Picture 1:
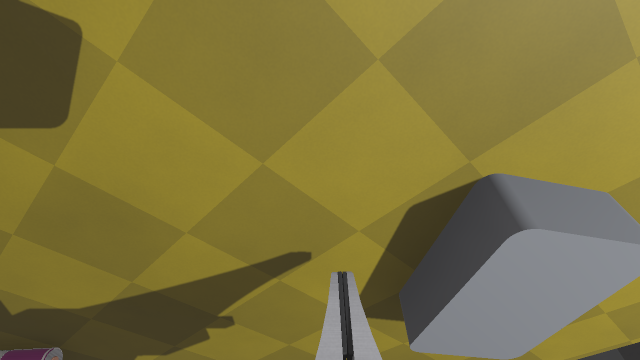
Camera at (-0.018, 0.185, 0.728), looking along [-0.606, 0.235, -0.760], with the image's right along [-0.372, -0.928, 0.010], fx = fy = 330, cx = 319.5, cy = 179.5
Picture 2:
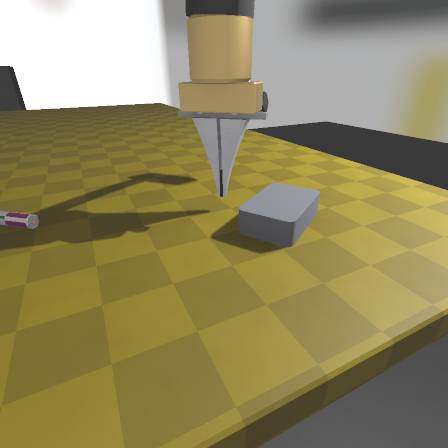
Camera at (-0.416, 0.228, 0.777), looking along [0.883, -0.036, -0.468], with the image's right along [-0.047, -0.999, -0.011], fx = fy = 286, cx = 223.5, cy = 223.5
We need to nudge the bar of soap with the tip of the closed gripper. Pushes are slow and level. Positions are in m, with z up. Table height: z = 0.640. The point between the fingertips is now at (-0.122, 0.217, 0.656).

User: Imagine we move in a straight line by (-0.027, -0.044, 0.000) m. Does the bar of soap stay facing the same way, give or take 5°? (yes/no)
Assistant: yes

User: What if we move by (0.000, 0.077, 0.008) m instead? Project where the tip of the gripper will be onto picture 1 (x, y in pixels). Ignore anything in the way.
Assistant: (166, 332)
